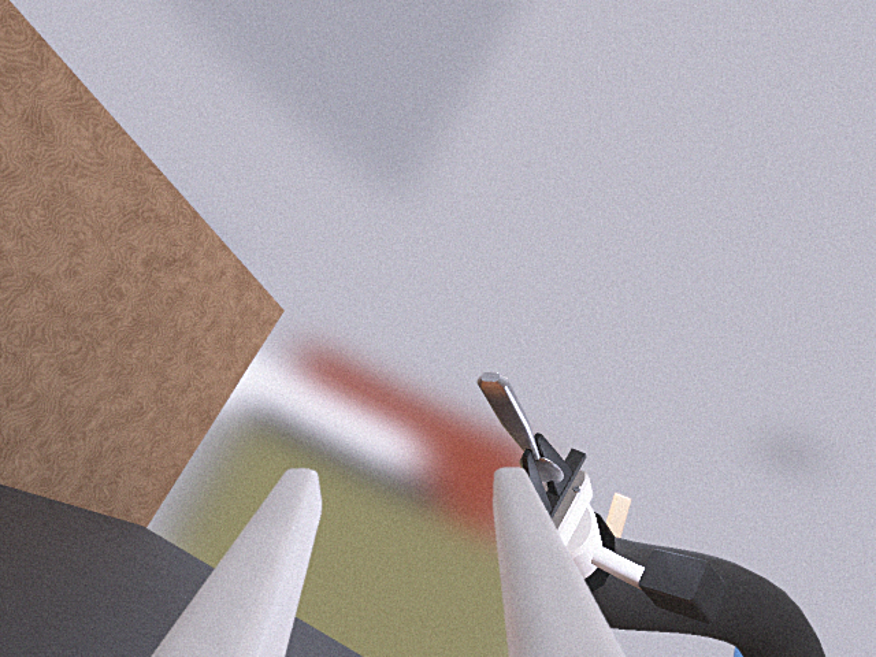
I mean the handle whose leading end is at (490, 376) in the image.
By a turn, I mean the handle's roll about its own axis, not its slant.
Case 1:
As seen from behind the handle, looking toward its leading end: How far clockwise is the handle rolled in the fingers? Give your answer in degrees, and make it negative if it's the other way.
16
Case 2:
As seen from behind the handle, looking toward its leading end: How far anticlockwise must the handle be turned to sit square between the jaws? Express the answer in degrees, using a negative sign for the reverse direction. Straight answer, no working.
16
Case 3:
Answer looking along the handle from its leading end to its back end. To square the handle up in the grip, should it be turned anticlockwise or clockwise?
Clockwise
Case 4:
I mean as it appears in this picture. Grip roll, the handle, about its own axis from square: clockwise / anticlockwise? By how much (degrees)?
16° anticlockwise
